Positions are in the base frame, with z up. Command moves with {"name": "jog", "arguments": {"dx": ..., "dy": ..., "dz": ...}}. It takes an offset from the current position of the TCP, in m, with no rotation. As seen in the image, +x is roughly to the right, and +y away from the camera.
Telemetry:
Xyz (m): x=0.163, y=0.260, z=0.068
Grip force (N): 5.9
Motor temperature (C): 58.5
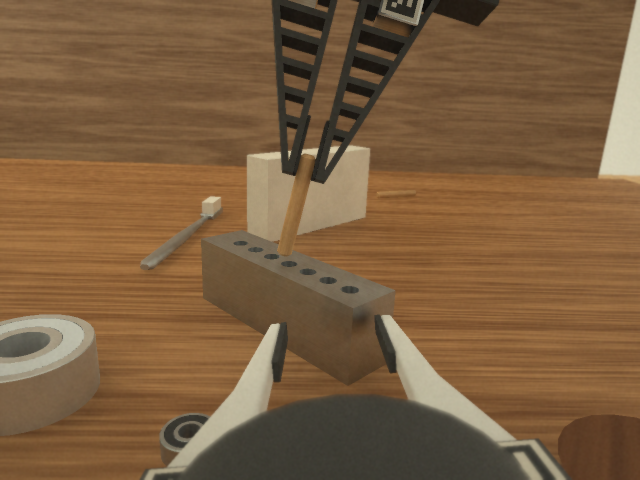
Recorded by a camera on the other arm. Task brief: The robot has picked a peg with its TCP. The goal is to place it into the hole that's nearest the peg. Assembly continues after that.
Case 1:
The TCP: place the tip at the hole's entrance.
{"name": "jog", "arguments": {"dx": 0.002, "dy": -0.001, "dz": -0.004}}
